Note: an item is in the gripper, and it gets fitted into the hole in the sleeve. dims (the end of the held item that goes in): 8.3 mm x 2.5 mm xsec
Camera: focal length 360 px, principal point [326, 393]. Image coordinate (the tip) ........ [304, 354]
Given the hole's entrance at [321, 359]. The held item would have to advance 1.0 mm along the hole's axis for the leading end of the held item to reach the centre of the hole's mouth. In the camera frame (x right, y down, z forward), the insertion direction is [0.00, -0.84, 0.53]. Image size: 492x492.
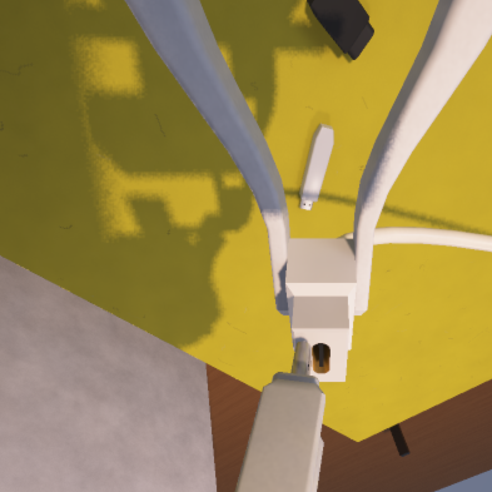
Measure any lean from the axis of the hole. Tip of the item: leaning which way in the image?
Right
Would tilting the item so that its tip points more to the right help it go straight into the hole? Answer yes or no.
no
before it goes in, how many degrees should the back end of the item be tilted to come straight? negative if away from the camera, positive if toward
+5°
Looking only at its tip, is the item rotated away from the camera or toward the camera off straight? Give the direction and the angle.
Toward the camera, 5°
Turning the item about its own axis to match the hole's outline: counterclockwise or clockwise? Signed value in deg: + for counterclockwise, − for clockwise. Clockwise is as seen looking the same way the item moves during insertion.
2
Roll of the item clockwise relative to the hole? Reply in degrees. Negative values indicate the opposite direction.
2
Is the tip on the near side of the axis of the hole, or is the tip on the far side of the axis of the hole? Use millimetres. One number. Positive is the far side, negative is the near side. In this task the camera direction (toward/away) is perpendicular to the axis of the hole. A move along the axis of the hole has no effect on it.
-2.6
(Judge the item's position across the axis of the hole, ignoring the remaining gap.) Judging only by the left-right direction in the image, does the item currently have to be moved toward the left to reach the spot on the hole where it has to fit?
No
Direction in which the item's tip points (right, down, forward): [0.12, -0.88, 0.47]
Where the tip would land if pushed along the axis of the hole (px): [304, 349]
